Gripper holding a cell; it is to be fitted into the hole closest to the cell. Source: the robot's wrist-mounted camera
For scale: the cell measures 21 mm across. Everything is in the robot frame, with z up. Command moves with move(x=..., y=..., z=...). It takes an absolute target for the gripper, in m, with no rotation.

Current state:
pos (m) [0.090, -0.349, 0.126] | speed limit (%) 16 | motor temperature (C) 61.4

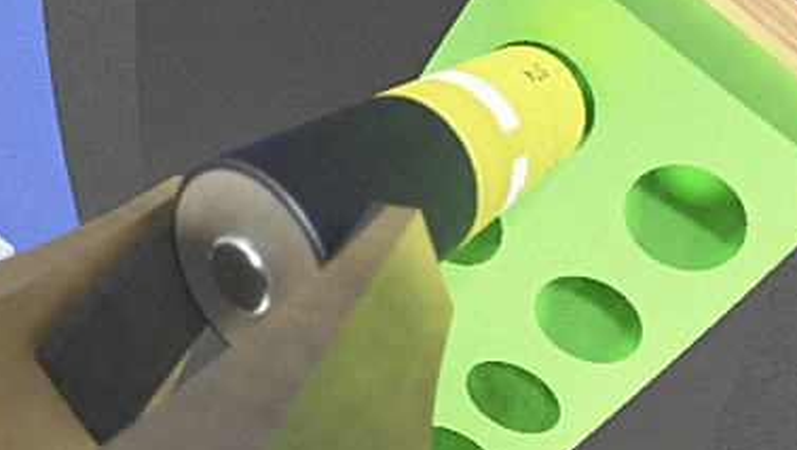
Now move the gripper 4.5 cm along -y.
move(x=0.090, y=-0.394, z=0.126)

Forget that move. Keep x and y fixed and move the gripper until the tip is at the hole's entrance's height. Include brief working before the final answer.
Now at [0.090, -0.349, 0.126]
Move by [0.000, 0.000, -0.003]
x: 0.090 + 0.000 = 0.090
y: -0.349 + 0.000 = -0.349
z: 0.126 - 0.003 = 0.123
Answer: move(x=0.090, y=-0.349, z=0.123)
